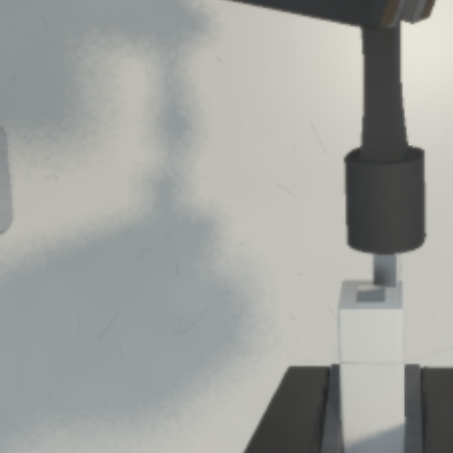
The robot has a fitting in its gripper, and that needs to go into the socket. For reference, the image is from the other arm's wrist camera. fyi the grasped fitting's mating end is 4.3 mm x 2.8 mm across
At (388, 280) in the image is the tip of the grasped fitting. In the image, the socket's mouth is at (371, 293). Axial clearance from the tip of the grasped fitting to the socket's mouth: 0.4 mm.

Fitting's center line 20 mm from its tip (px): (383, 117)
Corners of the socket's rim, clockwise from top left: (357, 286), (385, 285), (384, 302), (355, 302)
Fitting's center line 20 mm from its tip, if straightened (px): (383, 117)
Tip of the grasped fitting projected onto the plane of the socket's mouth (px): (388, 283)

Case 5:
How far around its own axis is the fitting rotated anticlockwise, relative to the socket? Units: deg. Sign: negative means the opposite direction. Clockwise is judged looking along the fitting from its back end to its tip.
-9

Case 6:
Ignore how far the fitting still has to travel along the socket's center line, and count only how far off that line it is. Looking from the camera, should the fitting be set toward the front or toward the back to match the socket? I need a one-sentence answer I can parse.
It should be set toward the front.

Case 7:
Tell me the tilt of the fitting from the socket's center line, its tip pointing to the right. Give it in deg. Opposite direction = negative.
0
